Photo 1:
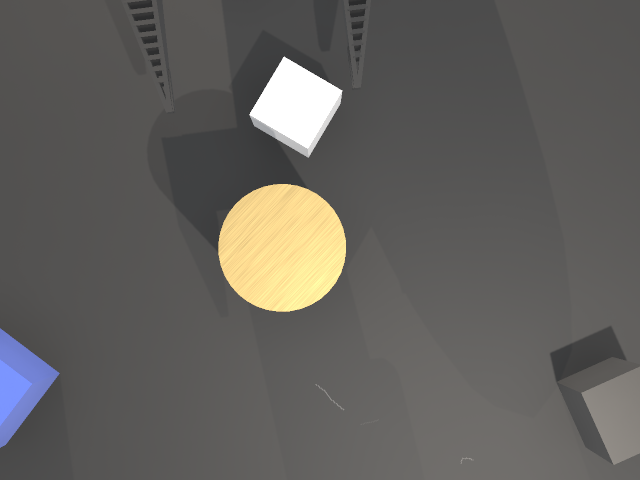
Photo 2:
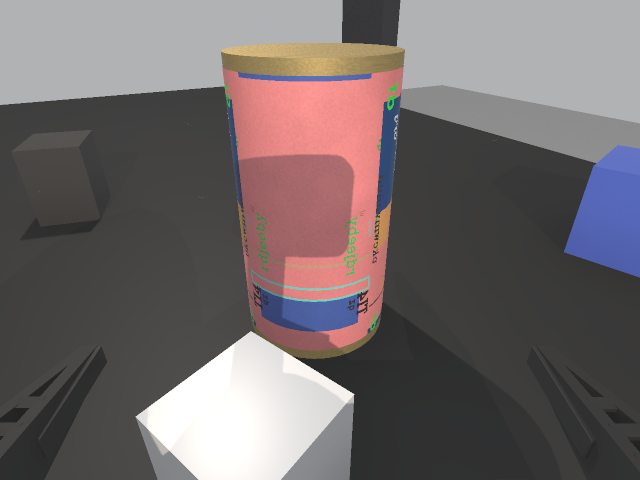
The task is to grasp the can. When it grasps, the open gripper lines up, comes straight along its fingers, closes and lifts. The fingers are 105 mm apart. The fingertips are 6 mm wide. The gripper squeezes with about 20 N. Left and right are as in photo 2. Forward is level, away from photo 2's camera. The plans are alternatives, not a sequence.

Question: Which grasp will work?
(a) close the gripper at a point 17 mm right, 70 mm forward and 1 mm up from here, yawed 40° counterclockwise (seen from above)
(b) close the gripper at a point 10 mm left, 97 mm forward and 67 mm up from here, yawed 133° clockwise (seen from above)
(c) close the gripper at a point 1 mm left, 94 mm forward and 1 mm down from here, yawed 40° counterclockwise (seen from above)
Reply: (c)

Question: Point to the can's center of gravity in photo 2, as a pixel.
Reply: (314, 202)

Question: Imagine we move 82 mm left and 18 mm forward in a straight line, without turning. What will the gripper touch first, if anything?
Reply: Nothing

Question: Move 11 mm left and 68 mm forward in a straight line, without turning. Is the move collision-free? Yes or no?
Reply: No
